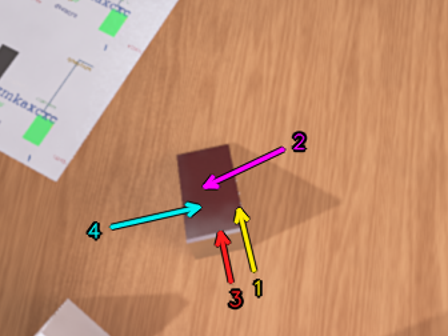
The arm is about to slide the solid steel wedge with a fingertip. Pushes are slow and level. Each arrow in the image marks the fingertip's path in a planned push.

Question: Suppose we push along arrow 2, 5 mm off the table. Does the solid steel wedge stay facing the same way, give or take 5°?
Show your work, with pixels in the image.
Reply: The push goes from (282, 149) to (205, 186).
In the image, it goes mostly left.
The center of mass is at (213, 209). Projected to the push's height, it's at (214, 213).
The push's line passes above the center of mass.
Pushing left, above the center of mass, turns it counterclockwise.
Answer: No
